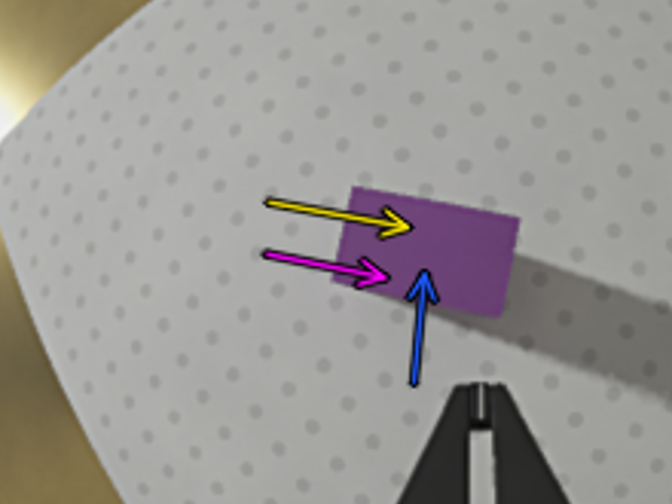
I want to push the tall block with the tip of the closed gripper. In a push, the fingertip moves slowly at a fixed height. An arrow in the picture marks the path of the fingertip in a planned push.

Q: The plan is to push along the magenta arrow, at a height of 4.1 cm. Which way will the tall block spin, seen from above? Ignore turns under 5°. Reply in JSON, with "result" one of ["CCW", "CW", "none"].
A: {"result": "CCW"}
